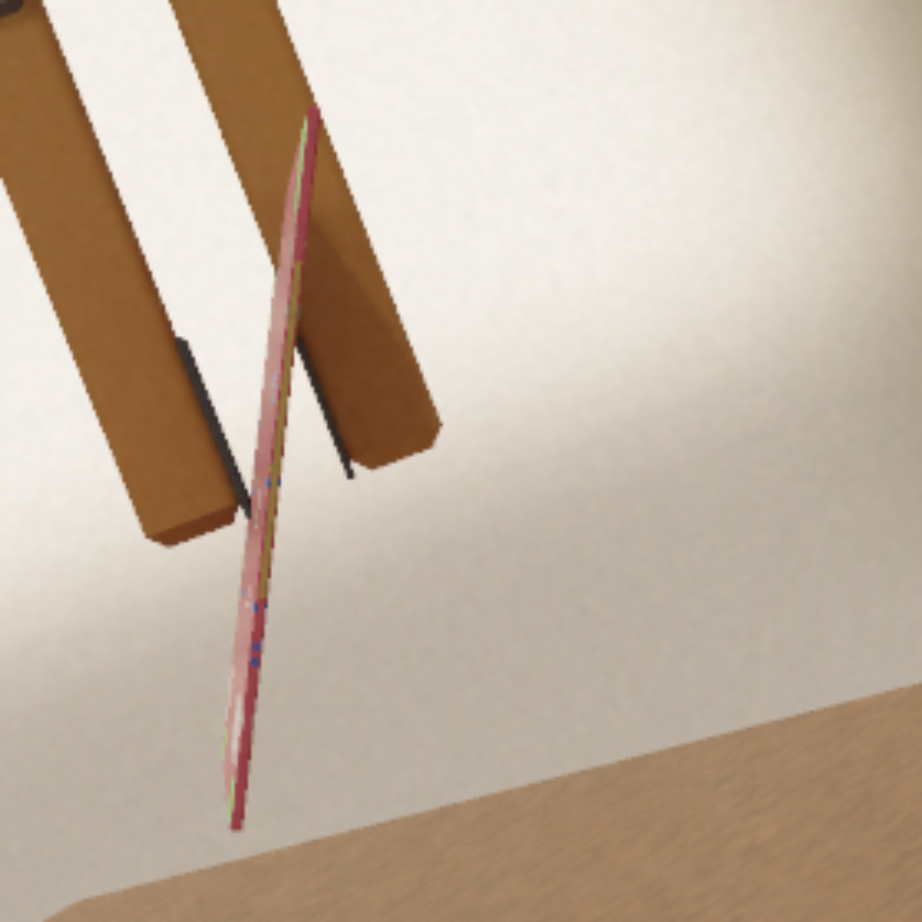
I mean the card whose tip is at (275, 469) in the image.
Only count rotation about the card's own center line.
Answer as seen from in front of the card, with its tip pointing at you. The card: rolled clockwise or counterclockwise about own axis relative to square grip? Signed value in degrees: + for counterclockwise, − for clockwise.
-28

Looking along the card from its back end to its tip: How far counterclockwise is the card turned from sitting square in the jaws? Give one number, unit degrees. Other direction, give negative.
28

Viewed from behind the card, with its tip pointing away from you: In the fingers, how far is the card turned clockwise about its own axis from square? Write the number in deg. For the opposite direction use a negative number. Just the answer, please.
-28
